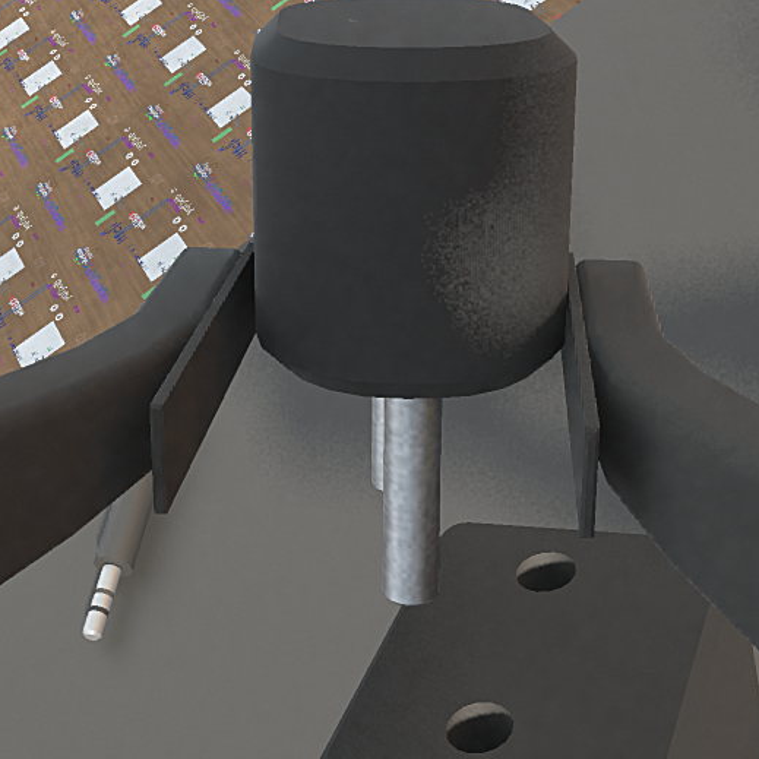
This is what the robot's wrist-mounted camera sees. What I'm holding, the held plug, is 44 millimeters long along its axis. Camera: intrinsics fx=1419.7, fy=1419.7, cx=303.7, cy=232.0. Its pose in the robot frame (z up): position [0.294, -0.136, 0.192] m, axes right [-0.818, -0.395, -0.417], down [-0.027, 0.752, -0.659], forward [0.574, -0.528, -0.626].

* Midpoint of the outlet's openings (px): [514, 644]
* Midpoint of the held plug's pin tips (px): [402, 537]
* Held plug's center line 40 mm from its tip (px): [407, 69]
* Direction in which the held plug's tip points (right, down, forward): [0.01, 0.96, 0.28]
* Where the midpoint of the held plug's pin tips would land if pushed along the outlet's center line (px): [427, 627]
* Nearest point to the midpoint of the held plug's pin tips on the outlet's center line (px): [492, 551]
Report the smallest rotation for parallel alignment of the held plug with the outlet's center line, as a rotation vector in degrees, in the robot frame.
[-14, 7, 3]
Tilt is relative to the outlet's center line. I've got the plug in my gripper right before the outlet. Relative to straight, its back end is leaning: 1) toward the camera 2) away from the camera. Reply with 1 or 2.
2
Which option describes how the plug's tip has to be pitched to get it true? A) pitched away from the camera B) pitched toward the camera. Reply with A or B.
A
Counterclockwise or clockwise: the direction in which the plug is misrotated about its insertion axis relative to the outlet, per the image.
counterclockwise
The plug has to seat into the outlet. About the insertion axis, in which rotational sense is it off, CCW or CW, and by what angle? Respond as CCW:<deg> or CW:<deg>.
CCW:26
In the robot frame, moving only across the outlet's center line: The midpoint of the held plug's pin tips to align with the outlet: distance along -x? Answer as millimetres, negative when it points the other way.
8.4
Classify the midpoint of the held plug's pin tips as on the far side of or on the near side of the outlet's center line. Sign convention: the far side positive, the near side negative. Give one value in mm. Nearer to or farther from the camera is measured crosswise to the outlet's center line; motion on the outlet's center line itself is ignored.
4.8
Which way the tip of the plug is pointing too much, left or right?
It points too much to the left.
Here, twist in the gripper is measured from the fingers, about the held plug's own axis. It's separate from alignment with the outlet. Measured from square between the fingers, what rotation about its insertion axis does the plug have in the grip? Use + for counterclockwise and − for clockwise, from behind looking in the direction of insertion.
8°
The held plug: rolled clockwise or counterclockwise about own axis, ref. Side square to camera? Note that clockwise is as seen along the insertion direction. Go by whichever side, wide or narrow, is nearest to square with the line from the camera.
Counterclockwise
